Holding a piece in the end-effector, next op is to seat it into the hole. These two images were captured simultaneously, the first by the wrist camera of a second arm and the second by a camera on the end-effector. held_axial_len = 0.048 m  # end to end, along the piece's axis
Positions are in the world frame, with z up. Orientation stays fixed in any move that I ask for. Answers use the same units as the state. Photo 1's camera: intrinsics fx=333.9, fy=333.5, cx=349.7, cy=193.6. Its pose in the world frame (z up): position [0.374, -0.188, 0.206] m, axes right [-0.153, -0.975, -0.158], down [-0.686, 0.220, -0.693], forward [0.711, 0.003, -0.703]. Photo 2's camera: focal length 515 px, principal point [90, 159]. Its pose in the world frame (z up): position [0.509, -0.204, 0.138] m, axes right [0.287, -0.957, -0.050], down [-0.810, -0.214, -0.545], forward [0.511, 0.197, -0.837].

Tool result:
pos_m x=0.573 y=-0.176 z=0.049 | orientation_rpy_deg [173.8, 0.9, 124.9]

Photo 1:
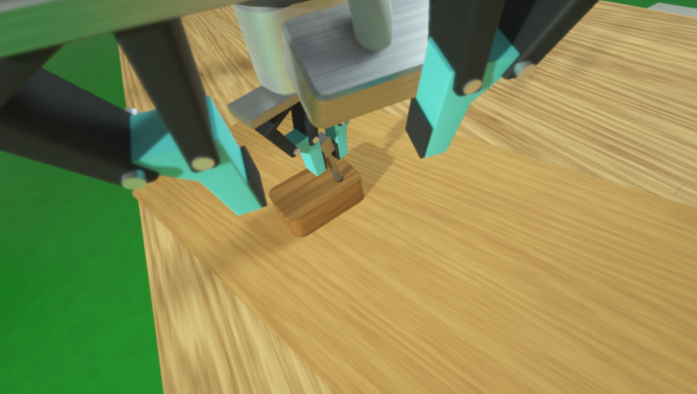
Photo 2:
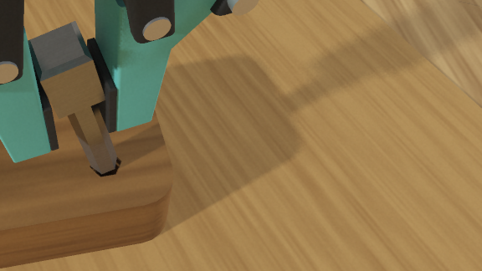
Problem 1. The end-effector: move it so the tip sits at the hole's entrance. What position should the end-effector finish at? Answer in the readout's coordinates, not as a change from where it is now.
x=0.573 y=-0.176 z=0.048
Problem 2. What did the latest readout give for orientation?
[173.8, 0.9, 124.9]
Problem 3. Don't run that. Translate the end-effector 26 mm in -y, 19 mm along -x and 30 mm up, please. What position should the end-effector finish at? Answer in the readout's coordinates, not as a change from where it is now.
x=0.554 y=-0.202 z=0.079
